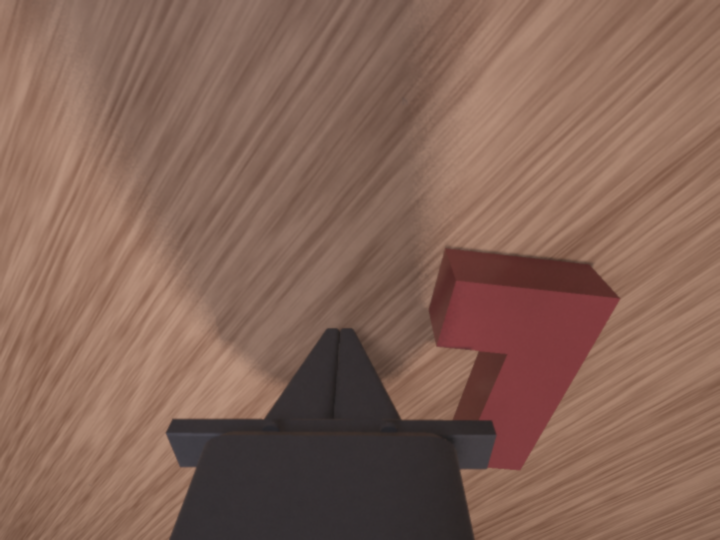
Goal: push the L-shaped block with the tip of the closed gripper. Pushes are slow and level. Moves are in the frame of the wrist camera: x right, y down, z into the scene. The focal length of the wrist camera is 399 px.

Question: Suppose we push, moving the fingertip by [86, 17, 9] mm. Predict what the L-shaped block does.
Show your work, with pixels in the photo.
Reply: The push goes from [340, 337] to [539, 372].
In the photo, it goes mostly right.
The center of mass is at [509, 360]. Projected to the push's height, it's at [507, 354].
The push's line passes below the center of mass.
Pushing right, below the center of mass, turns it counterclockwise.
Answer: It slides, and turns counterclockwise by about 20° (seen from above).

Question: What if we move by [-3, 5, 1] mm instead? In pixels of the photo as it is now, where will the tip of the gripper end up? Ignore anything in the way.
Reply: [333, 350]
